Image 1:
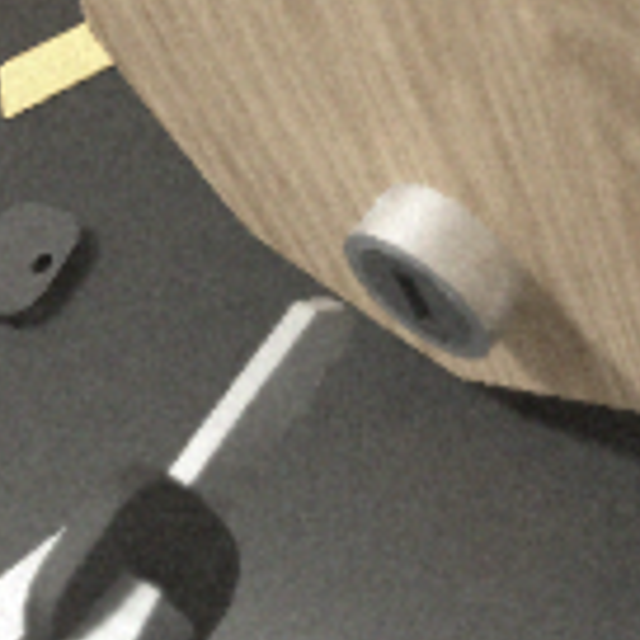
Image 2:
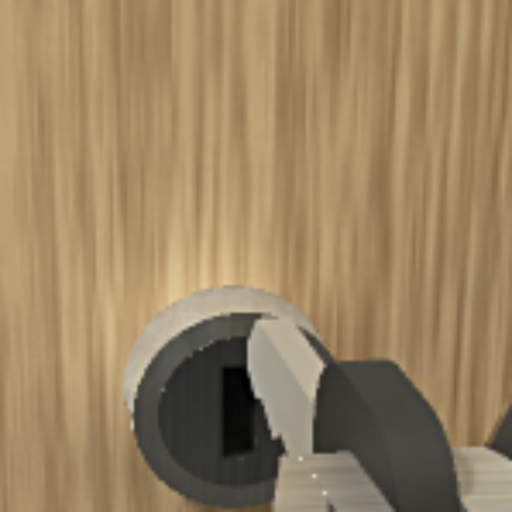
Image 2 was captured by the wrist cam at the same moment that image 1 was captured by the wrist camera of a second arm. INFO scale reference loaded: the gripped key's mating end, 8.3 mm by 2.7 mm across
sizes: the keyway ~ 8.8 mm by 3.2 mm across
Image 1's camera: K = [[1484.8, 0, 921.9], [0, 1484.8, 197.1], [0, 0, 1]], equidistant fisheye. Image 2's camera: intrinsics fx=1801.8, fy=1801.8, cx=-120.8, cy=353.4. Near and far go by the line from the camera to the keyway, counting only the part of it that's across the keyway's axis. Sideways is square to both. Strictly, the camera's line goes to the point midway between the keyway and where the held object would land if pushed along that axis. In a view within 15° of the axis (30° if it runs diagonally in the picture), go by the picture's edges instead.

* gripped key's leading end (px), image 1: (340, 309)
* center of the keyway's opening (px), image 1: (415, 298)
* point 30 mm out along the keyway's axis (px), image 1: (236, 529)
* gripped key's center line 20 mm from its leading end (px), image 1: (218, 475)
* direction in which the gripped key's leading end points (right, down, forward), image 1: [0.40, -0.71, 0.58]
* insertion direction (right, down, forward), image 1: [0.44, -0.70, 0.57]
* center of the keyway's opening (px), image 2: (239, 412)
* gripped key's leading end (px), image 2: (264, 353)
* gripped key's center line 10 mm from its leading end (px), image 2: (293, 399)
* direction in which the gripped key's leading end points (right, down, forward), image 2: [-0.02, -0.35, 0.94]
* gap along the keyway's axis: 8.4 mm
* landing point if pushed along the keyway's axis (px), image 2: (247, 319)
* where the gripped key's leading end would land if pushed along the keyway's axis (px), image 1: (392, 246)

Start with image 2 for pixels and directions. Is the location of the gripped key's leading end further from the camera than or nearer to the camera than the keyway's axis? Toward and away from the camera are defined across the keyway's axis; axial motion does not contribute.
nearer

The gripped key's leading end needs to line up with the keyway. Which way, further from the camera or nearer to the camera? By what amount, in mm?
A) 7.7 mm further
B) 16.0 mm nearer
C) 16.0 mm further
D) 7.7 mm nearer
A

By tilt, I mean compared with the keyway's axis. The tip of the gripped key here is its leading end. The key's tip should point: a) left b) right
b

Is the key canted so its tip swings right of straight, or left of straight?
Left

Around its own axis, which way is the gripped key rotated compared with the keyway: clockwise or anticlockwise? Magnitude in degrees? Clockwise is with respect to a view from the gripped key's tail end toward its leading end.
0.0°
